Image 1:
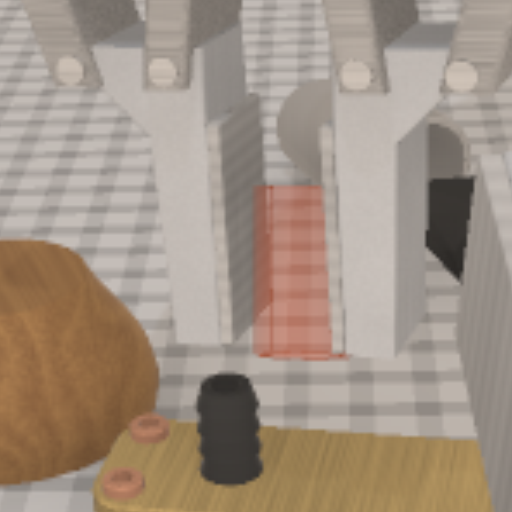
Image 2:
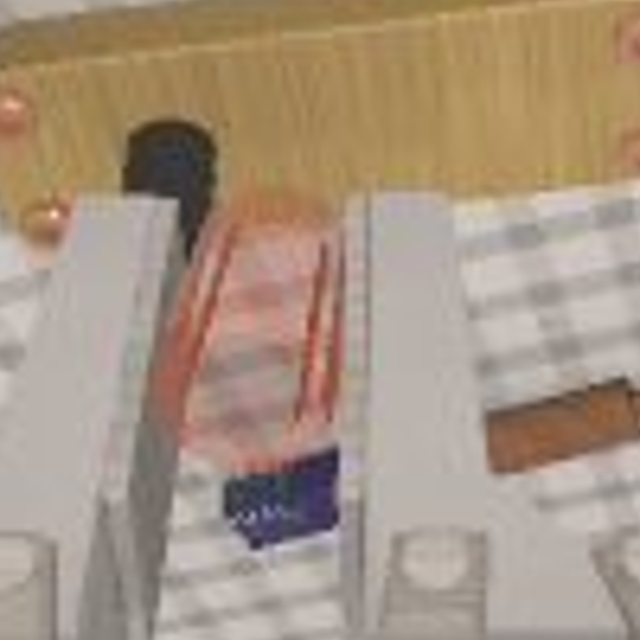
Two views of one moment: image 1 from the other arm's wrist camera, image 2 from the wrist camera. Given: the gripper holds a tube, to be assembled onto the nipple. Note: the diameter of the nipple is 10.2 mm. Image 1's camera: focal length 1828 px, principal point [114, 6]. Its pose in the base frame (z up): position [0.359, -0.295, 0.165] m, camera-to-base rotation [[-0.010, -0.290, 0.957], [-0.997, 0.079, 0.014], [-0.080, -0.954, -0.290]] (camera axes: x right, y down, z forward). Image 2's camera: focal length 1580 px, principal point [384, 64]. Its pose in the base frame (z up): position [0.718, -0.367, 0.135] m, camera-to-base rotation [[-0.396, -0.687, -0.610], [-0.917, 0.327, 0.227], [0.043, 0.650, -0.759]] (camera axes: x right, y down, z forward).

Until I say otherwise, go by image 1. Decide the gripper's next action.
Swing the tube's back end 4° to the left and 23° toward the viewer, pivoting on its leading end. Shift the tube 12.3 mm to the left. Then slide it straight on.
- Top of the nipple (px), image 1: [225, 384]
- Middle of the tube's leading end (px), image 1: [303, 355]
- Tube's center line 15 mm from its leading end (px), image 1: [303, 259]
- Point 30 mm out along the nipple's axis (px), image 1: [213, 209]
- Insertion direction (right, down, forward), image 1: [0.08, 0.95, 0.29]
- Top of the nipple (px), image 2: [162, 254]
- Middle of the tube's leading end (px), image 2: [275, 257]
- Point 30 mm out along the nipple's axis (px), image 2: [141, 508]
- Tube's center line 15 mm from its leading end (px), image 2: [258, 326]
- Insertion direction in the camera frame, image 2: [-0.04, -0.65, 0.76]
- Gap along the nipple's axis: 4.5 mm
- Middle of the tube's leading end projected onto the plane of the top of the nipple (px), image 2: [275, 223]
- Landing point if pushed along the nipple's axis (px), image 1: [304, 381]
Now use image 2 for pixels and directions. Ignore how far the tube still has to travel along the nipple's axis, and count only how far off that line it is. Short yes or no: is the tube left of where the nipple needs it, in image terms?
No
